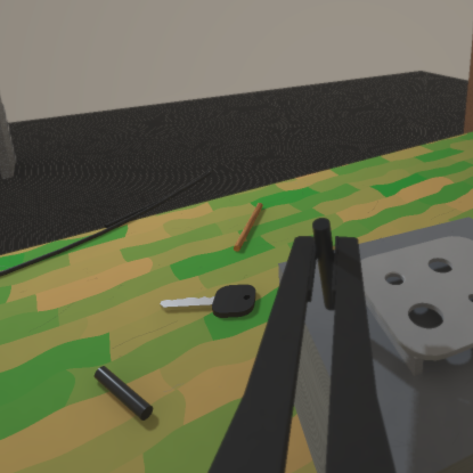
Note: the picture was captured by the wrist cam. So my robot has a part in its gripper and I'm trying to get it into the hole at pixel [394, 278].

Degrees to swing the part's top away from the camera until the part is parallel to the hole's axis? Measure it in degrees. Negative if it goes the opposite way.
12

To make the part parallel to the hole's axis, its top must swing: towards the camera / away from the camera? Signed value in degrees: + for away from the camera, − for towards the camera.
12

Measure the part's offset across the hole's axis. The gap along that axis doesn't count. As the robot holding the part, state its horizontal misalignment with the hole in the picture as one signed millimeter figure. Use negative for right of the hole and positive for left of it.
+23.1 mm

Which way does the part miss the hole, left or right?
left

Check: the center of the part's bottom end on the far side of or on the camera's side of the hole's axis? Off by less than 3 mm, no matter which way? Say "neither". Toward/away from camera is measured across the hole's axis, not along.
Camera's side

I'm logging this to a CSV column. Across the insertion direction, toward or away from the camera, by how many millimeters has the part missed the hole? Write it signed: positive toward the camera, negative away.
16.4
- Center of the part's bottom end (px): [332, 303]
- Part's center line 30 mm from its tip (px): [323, 240]
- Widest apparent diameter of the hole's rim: 19 px
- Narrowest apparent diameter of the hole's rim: 12 px
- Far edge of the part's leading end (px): [332, 296]
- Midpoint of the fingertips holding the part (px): [326, 240]
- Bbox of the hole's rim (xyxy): [385, 272, 404, 284]
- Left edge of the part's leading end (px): [324, 303]
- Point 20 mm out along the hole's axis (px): [397, 233]

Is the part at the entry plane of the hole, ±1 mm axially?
Yes
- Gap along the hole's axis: 0.8 mm
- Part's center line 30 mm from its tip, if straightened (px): [332, 228]
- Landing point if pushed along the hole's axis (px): [332, 305]
